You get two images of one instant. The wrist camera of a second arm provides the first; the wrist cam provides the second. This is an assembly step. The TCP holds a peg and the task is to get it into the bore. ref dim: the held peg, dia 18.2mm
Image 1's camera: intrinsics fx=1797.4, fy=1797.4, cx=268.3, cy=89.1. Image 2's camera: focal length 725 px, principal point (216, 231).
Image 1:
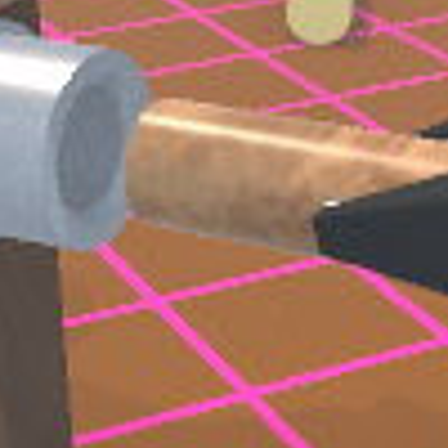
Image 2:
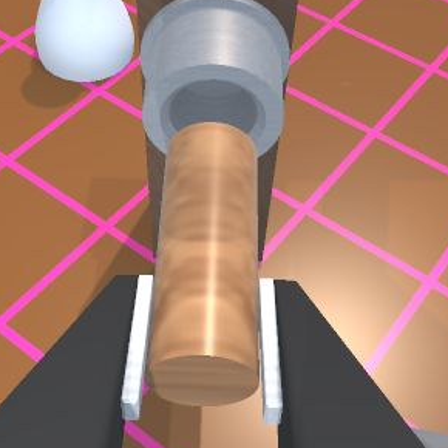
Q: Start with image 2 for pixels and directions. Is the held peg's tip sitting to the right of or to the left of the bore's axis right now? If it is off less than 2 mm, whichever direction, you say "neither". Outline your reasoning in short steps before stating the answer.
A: Tip at (211, 155), bore at (212, 120)
Gap along the axis ≈ 9.9 mm
Pushed straight in, it lands at (212, 120)
Its miss has a component of 0.1 px to the left
Scale that way ≈ 4.79 px/mm
Offset = 0.1 / 4.79 = 0.0 mm
=> neither
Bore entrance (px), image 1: (99, 150)
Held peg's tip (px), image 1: (158, 161)
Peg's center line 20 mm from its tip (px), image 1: (283, 183)
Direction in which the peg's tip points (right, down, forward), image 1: [-0.88, -0.13, 0.45]
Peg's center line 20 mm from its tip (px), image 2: (208, 234)
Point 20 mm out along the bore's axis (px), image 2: (210, 193)
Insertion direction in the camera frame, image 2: [0.02, -0.79, 0.61]
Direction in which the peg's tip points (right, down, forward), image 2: [0.03, -0.79, 0.61]
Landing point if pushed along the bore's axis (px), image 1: (99, 150)
